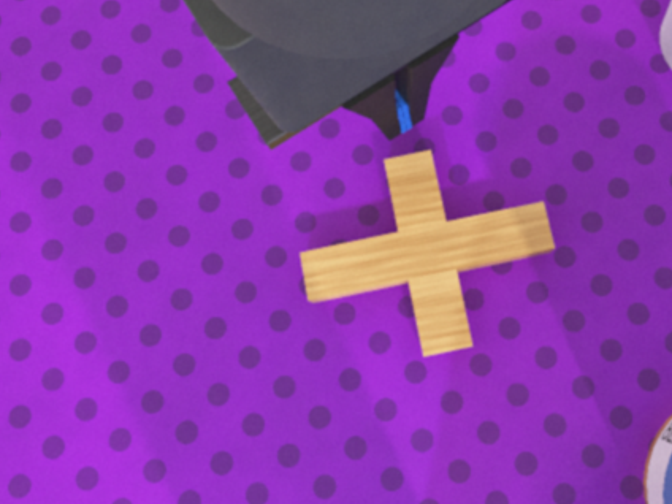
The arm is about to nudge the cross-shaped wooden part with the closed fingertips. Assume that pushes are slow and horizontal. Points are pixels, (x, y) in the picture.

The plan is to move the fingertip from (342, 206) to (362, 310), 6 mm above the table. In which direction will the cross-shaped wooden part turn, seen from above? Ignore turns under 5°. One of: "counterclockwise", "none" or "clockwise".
counterclockwise
